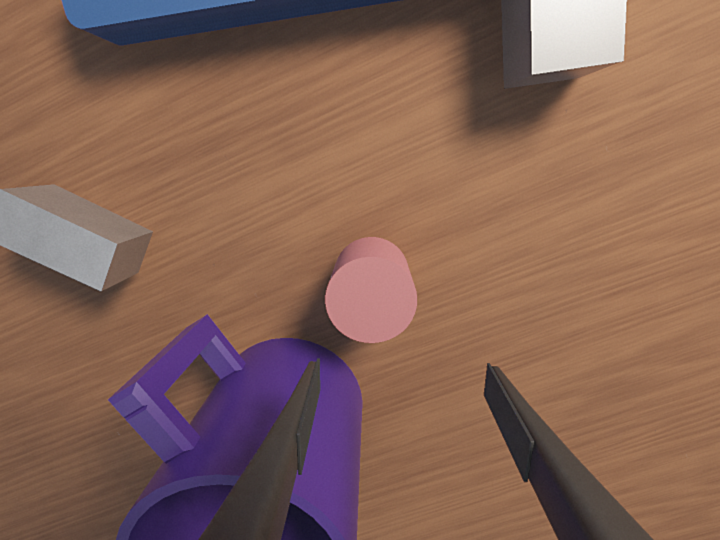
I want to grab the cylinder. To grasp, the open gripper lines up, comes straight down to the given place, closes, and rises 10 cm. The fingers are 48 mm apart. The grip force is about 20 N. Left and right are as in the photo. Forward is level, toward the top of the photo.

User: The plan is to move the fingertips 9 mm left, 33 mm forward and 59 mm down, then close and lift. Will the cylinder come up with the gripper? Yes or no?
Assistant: No
